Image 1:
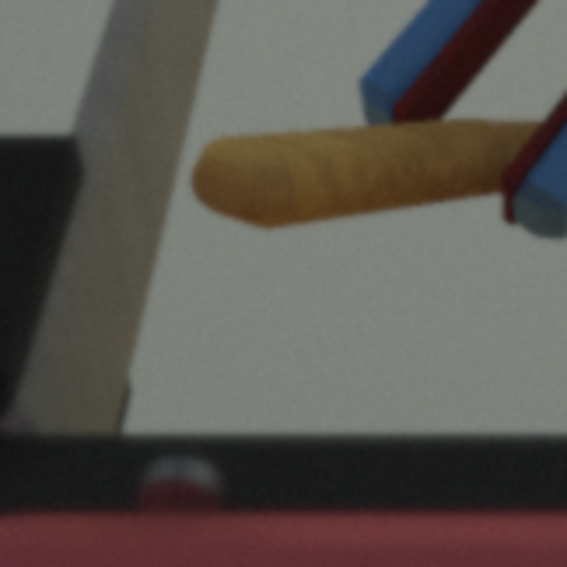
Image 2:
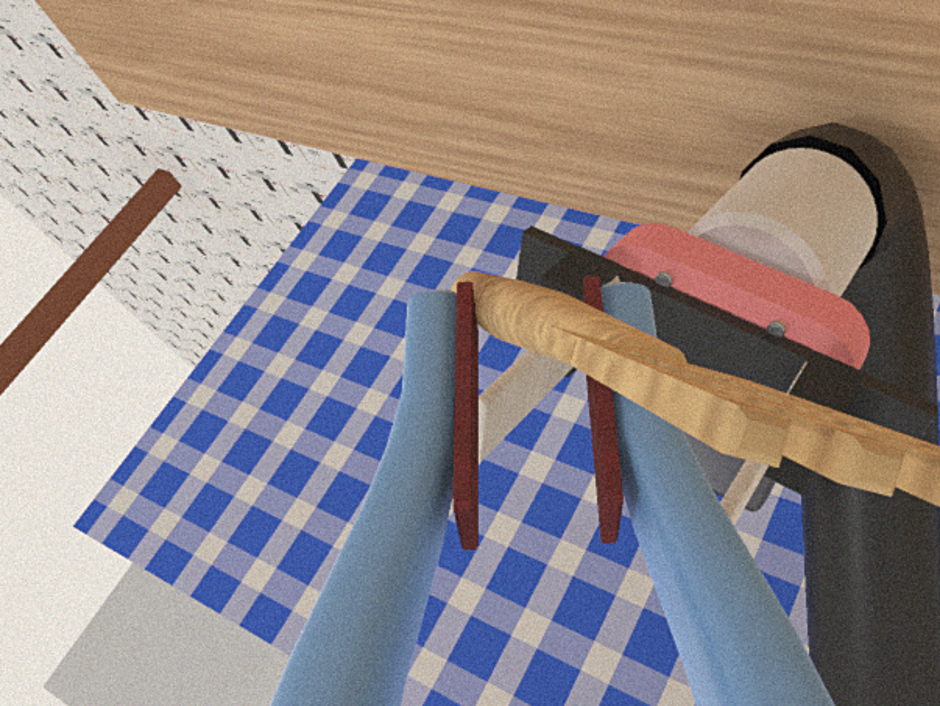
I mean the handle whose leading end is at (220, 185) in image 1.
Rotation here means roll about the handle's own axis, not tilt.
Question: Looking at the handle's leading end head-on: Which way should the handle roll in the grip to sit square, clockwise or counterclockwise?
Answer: clockwise
